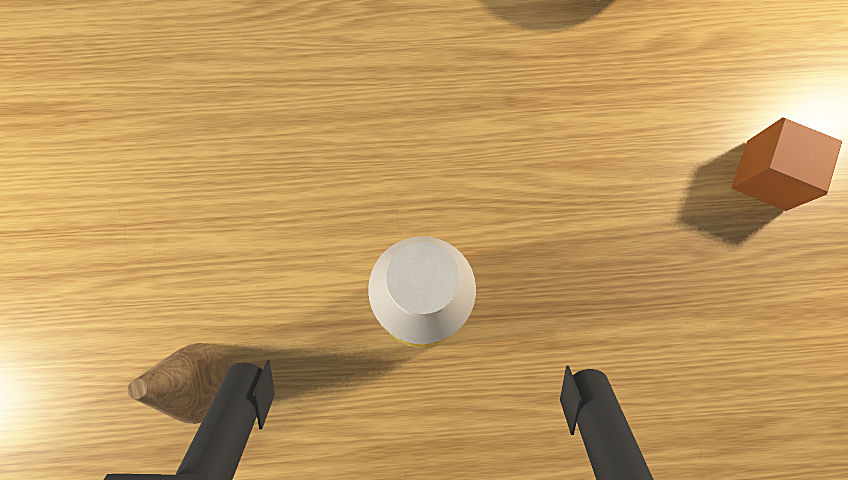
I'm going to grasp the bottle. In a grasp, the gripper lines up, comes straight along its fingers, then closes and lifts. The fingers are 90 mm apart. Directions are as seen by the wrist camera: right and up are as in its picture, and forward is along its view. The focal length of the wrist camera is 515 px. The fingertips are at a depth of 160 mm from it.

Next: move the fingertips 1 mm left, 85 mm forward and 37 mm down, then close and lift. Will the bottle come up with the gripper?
No.

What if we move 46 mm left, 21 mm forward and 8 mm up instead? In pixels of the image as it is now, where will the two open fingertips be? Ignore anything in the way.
(158, 337) and (416, 342)

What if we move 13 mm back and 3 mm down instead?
(259, 398) and (574, 404)

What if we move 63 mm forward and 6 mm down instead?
(315, 352) and (523, 355)

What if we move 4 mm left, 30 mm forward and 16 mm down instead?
(285, 399) and (529, 403)

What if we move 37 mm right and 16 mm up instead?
(392, 325) and (682, 330)

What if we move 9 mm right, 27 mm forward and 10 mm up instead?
(319, 329) and (567, 334)

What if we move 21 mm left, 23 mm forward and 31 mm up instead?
(232, 271) and (485, 276)
